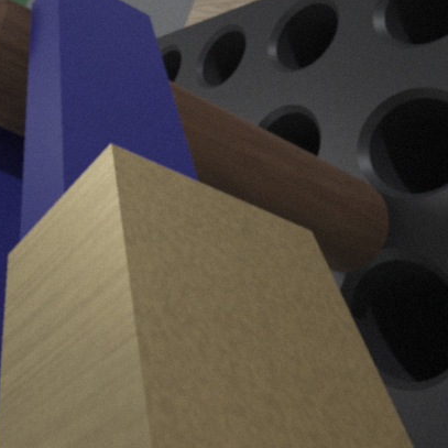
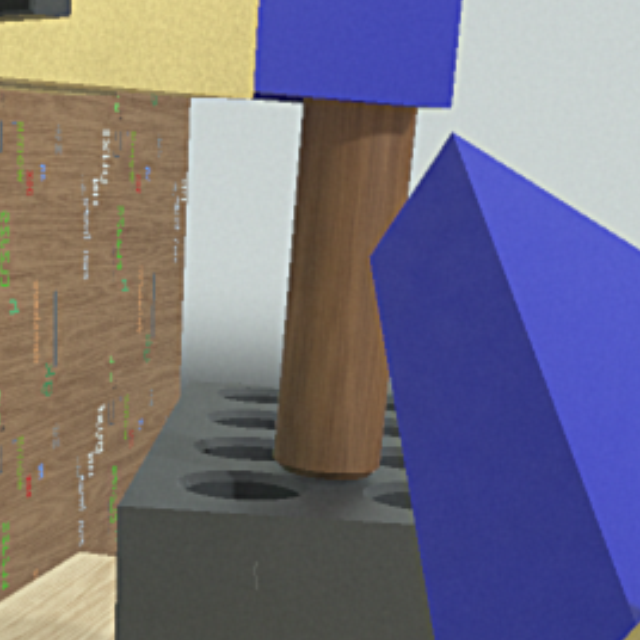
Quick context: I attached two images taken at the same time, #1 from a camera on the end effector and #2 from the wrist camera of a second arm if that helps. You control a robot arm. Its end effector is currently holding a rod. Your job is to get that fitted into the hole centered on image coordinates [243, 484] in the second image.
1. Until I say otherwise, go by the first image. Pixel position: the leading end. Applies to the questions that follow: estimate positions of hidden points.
(348, 225)
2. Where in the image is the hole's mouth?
(395, 315)
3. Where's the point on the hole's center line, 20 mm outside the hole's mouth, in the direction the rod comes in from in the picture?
(331, 290)
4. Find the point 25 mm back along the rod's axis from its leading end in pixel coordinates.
(275, 191)
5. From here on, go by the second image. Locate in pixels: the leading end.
(325, 470)
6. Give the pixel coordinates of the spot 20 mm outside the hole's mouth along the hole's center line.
(247, 392)
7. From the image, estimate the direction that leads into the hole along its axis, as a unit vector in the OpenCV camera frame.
[-0.06, 0.95, 0.31]
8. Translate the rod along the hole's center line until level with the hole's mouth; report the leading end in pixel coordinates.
(325, 477)
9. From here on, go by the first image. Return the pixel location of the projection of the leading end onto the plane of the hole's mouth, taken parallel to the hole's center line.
(352, 227)
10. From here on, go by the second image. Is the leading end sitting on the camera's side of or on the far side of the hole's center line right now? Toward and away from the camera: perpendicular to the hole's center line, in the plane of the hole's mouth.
Far side
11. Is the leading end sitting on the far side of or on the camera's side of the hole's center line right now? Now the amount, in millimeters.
12.8 mm to the far side
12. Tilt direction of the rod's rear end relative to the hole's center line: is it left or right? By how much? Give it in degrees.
1.4° right
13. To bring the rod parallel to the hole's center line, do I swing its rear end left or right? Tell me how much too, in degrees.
1.4° left
